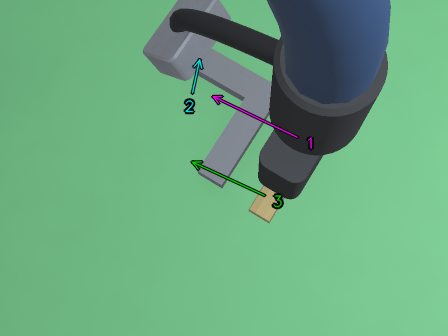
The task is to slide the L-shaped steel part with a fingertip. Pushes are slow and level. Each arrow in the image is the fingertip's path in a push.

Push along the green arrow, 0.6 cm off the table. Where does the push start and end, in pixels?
From (264, 195) to (192, 162)

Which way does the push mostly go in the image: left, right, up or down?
left

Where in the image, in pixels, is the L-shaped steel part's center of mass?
(231, 105)

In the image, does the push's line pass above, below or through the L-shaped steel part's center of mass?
Below it

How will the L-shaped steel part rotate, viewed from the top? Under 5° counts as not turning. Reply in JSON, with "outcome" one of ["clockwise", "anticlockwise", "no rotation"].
{"outcome": "clockwise"}
